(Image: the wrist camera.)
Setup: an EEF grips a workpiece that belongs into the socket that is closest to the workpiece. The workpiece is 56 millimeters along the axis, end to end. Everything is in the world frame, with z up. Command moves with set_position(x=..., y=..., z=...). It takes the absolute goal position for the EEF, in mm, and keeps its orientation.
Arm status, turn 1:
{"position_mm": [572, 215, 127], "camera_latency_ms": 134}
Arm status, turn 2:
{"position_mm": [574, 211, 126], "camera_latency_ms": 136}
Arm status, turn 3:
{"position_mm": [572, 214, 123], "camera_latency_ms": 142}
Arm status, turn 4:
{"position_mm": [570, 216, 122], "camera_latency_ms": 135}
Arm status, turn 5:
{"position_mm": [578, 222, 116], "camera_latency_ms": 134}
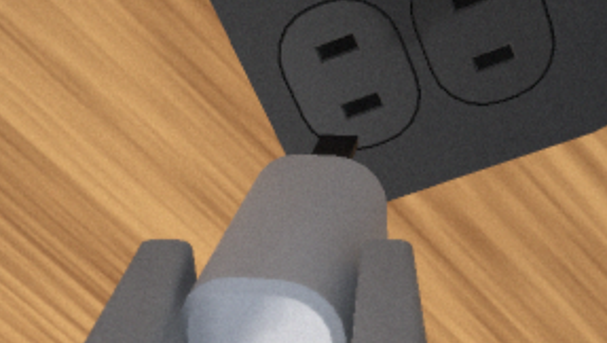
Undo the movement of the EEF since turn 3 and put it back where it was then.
set_position(x=572, y=214, z=123)
